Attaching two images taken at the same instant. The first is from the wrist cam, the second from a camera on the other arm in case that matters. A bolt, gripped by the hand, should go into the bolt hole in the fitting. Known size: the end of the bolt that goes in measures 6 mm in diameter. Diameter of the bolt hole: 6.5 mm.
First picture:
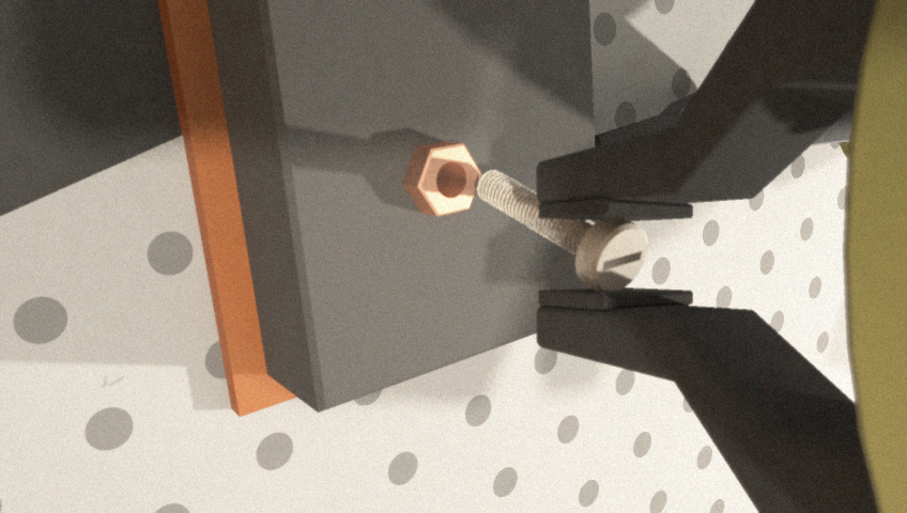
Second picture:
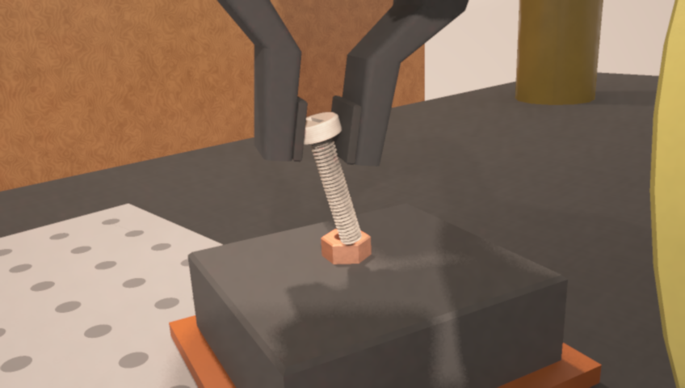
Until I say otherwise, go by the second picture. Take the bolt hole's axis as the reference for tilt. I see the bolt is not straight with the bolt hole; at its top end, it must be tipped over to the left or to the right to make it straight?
It must be tipped to the right.
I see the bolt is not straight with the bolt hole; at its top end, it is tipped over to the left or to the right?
It is tipped to the left.
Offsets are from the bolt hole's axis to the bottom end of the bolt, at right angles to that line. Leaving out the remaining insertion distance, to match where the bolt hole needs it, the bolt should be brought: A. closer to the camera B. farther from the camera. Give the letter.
B
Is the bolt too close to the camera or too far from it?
Too close
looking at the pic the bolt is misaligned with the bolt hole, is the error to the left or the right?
to the right
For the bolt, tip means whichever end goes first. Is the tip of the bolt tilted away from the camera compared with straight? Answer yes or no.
yes
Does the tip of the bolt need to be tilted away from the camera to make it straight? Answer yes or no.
no
